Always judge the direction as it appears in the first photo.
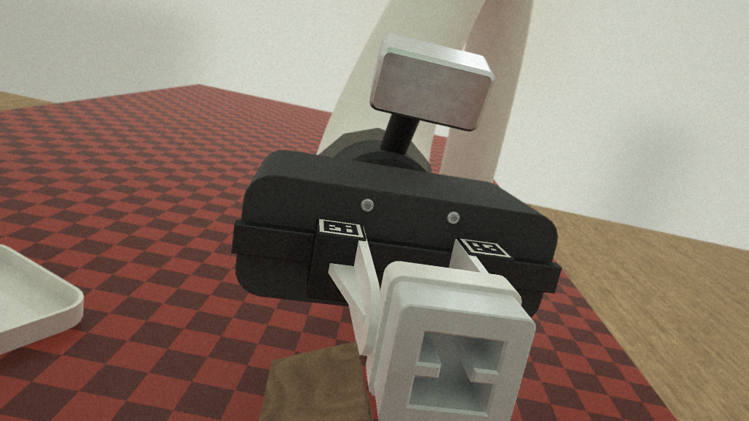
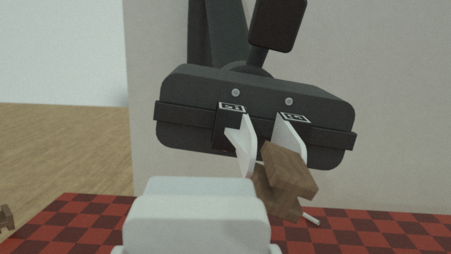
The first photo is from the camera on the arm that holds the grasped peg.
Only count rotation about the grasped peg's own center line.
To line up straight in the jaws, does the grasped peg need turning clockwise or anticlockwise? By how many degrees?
Clockwise, 14°

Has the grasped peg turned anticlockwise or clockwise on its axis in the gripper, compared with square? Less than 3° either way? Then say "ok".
Anticlockwise
